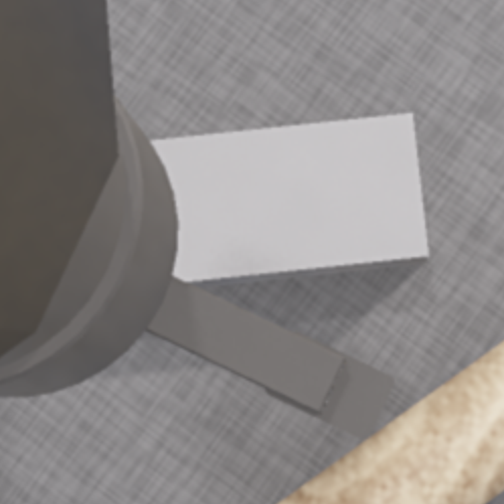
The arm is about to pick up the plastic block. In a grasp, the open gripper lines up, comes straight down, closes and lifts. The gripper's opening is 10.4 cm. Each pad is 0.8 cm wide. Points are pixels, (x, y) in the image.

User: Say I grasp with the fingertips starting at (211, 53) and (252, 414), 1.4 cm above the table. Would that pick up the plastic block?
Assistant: Yes.
